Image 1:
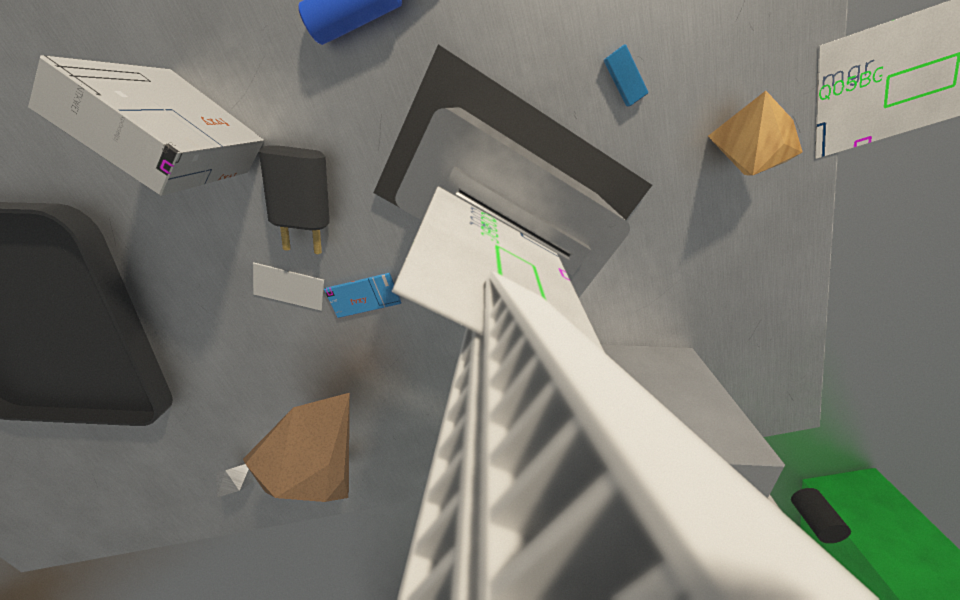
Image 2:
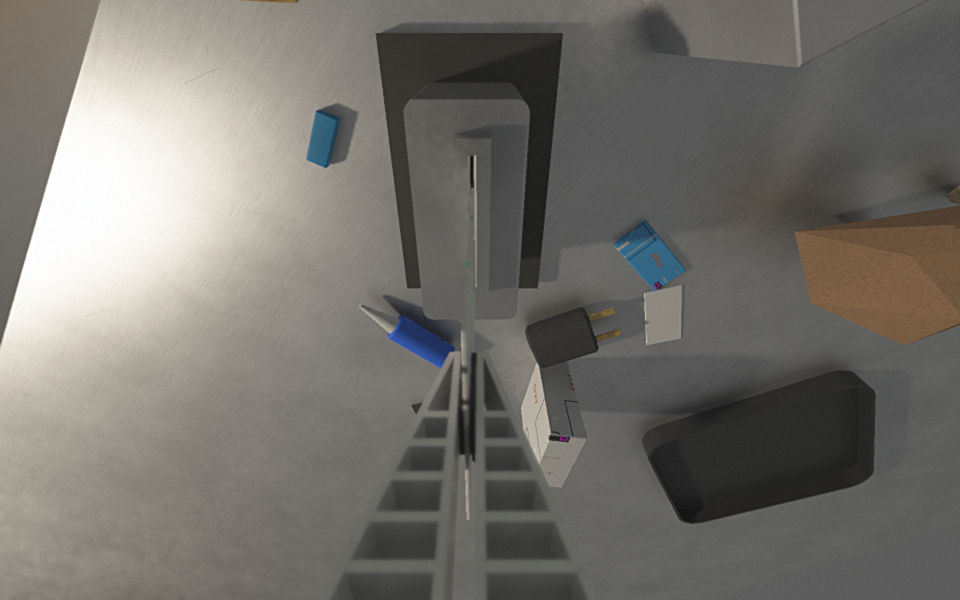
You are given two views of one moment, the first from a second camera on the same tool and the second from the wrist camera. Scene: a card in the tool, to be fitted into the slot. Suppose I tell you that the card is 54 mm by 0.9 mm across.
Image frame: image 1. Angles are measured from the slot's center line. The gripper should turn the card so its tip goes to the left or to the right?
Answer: So the tip goes to the right.
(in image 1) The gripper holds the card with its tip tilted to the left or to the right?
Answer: The tip is tilted to the left.
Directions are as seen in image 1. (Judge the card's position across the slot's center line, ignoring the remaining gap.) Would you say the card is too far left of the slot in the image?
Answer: Yes
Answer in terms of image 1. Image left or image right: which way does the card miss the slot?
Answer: Image left
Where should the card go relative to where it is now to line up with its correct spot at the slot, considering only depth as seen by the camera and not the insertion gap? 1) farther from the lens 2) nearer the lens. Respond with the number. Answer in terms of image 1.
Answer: 1
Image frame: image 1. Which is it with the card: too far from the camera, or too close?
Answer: Too close to the camera, 4.4 mm.
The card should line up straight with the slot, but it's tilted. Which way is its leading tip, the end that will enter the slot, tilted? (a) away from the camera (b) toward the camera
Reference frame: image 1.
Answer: b
